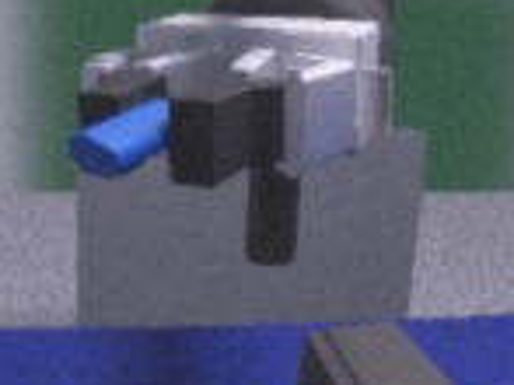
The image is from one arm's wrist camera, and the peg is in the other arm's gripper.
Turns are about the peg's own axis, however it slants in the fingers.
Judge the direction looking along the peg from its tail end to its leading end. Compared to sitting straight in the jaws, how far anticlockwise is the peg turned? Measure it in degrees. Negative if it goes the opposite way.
+23.8
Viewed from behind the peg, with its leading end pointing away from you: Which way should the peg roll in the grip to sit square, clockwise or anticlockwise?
clockwise
